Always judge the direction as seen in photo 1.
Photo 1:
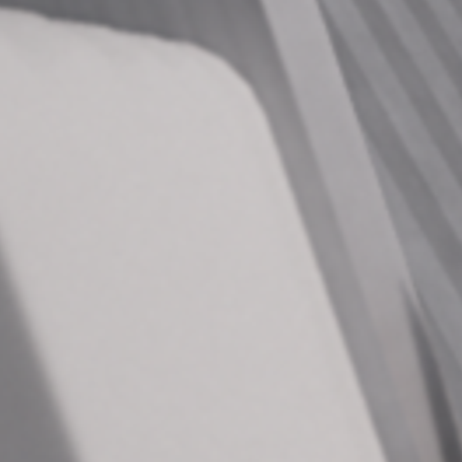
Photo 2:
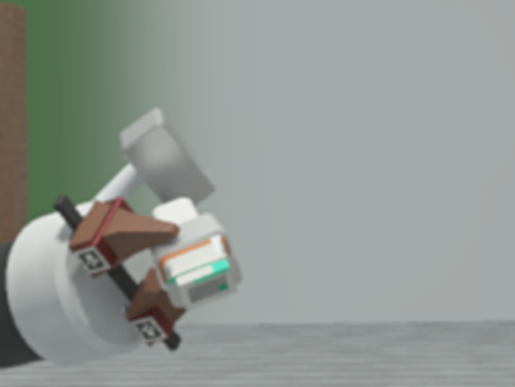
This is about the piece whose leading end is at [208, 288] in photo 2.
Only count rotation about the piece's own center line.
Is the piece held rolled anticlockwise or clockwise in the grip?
anticlockwise

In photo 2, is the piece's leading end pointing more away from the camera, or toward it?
toward
